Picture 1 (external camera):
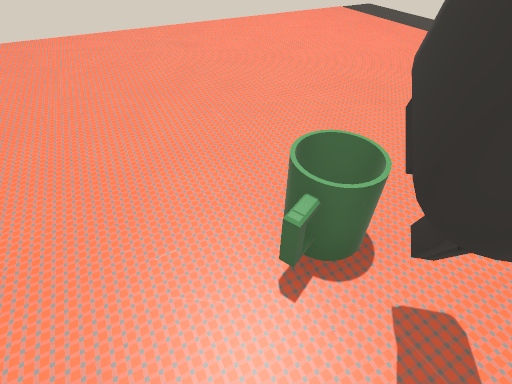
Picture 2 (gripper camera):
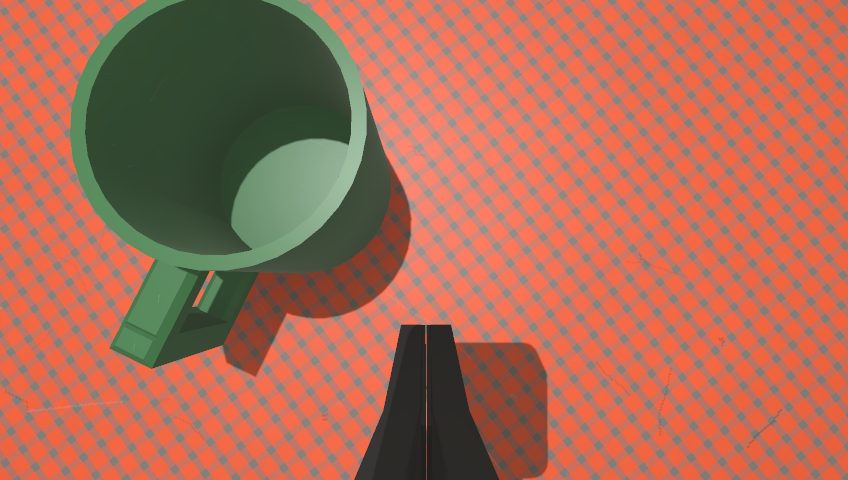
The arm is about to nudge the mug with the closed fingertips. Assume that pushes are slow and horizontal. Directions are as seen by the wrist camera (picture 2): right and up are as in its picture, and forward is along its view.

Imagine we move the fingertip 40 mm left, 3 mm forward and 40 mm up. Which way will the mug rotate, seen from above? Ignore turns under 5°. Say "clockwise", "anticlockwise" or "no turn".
no turn
